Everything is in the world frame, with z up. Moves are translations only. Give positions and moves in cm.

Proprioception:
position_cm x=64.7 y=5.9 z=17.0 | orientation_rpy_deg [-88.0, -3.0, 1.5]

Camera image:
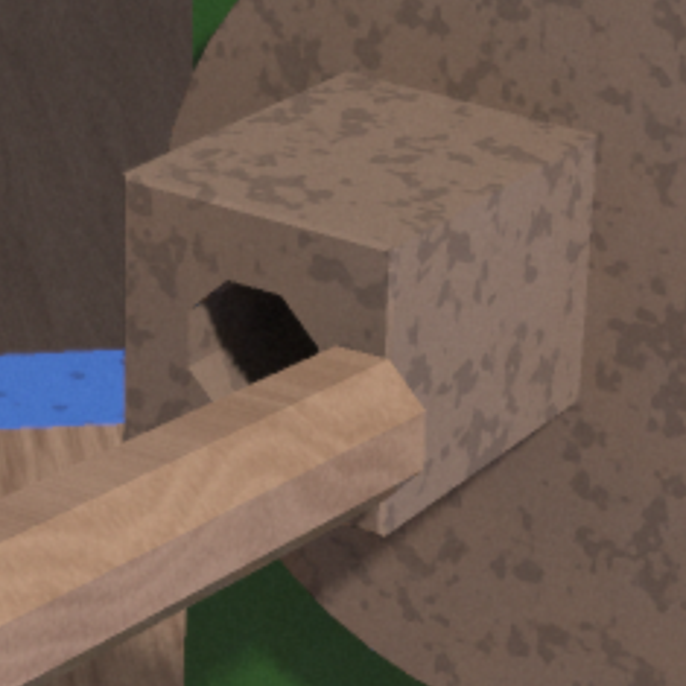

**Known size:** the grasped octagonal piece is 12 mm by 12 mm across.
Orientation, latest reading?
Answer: [-88.0, -3.0, 1.5]
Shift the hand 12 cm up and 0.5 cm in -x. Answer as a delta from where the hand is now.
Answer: x=-0.5 y=0.0 z=12.0
